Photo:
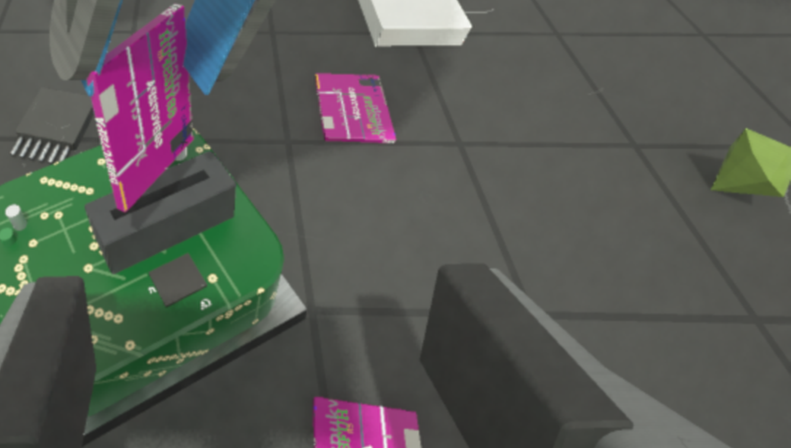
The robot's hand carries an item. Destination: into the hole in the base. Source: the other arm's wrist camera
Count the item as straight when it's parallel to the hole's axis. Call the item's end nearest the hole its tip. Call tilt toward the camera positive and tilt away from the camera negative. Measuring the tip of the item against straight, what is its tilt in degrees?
+6°

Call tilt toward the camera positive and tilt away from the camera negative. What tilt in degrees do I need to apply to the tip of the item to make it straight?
-6°

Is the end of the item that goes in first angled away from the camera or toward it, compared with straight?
toward

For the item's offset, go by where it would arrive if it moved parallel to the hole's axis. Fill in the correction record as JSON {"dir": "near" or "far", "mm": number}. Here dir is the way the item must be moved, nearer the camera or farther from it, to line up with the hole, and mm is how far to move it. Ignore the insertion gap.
{"dir": "far", "mm": 5}

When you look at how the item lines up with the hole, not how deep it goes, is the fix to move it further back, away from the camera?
Yes

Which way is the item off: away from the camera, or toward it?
toward

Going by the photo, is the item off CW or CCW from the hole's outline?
It's off 29° CCW.

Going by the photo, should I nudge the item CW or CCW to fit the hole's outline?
Nudge it 29° CW.

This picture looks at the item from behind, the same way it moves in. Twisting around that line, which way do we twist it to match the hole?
Clockwise.

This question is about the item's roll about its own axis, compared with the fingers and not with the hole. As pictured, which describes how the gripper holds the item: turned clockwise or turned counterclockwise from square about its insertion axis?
It's held turned counterclockwise from square.

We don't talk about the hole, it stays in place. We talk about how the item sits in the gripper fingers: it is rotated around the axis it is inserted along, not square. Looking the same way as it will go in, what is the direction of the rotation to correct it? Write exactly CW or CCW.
CW

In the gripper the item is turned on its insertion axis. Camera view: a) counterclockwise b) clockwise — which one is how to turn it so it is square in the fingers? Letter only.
b
